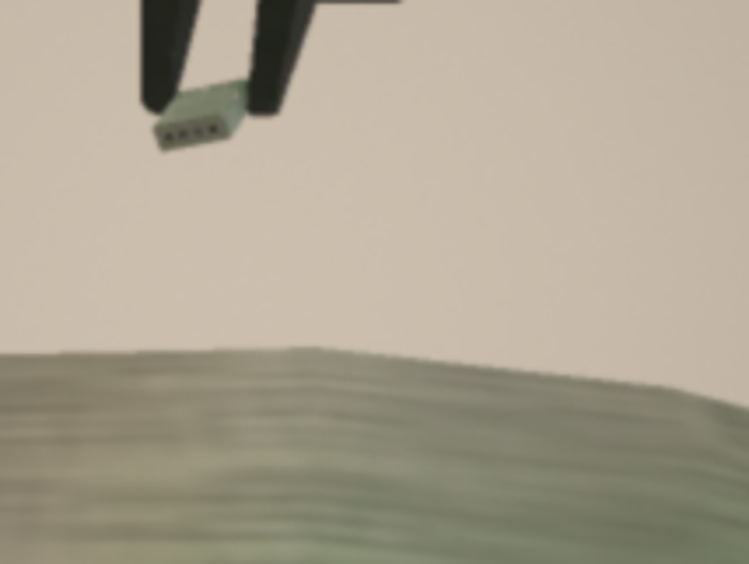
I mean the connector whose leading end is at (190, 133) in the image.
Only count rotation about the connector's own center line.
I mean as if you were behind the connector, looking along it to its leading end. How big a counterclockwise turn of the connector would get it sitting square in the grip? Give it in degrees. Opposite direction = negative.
13

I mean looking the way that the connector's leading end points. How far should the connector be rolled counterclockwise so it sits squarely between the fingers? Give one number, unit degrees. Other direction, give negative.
13

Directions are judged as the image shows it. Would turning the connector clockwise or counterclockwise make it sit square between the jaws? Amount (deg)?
13° clockwise
